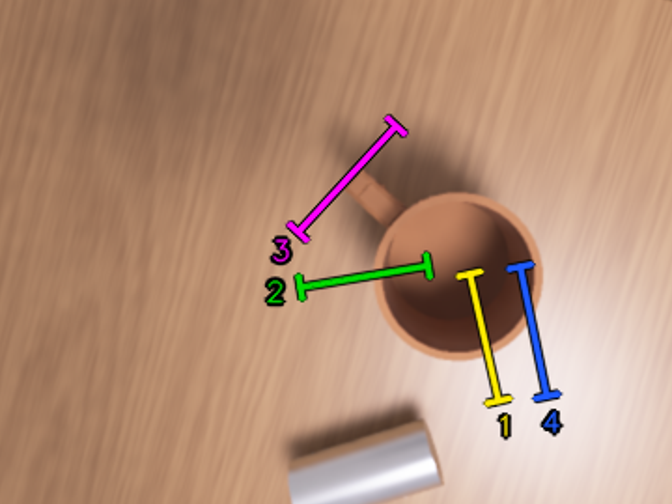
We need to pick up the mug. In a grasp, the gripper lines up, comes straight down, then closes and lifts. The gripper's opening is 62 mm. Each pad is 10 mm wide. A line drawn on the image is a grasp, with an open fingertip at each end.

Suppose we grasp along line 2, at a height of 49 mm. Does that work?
Yes.
